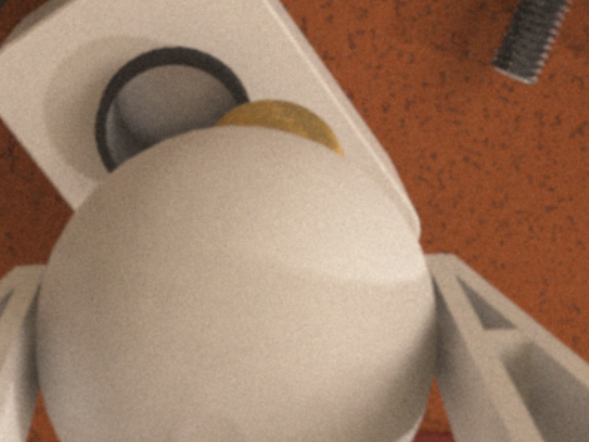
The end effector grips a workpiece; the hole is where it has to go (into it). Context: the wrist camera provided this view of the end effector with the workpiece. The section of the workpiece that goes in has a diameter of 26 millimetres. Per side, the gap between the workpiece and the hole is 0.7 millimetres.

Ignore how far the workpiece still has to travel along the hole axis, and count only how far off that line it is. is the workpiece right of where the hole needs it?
yes
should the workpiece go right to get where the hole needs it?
no
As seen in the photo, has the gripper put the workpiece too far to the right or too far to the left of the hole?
It has put it too far to the right.
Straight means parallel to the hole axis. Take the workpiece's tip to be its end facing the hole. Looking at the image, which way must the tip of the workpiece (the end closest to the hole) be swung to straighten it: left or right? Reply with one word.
left
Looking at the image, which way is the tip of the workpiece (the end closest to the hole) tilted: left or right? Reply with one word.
right
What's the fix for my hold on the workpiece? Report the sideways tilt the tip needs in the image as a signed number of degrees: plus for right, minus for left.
-8°
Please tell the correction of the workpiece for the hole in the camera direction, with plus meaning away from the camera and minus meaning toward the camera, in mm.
+2.8 mm
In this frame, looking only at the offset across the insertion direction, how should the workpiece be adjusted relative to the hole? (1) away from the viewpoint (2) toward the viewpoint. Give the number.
1
